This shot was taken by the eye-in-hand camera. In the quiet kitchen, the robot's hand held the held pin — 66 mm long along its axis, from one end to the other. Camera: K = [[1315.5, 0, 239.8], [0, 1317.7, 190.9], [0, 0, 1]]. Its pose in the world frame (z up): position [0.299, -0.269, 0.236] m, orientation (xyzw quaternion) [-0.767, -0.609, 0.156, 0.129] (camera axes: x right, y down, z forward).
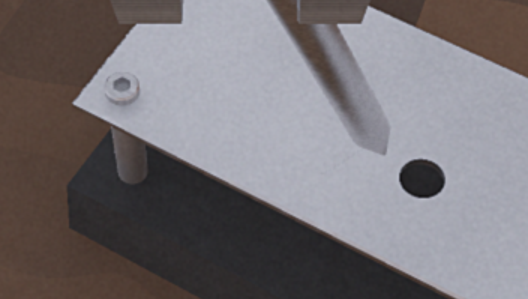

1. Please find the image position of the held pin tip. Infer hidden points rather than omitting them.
[383, 152]

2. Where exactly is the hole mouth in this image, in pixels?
[422, 178]

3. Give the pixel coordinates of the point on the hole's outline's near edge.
[418, 198]

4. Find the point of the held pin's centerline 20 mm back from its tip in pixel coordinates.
[347, 89]

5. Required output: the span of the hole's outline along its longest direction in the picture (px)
47

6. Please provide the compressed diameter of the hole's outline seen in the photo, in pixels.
39

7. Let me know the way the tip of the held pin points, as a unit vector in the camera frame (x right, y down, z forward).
[0.31, 0.35, 0.88]

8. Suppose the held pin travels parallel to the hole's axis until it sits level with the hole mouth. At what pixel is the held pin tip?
[372, 215]

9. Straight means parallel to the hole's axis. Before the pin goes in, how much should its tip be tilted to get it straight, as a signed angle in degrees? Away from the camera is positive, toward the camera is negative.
-13°

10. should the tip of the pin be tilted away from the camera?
no

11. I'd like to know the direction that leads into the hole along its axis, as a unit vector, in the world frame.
[0.12, -0.11, -0.99]

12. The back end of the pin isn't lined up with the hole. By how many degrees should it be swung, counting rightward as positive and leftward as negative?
+16°

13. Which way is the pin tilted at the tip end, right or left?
Right

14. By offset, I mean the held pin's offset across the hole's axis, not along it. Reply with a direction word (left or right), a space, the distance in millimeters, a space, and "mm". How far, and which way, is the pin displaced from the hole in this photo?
left 6 mm

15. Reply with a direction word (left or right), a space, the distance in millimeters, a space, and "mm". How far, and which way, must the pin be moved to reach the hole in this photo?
right 6 mm

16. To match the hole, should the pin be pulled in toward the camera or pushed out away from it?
Pushed out

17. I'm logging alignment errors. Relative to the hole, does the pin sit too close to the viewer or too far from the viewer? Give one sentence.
It sits too close to the viewer.

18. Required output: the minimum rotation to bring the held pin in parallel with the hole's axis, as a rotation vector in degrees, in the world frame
[-20, -5, -2]

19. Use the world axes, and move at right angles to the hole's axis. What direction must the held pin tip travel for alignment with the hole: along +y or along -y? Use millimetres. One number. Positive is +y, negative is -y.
9

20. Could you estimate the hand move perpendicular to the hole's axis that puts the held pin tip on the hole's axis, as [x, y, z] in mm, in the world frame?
[-4.4, 8.5, -1.5]
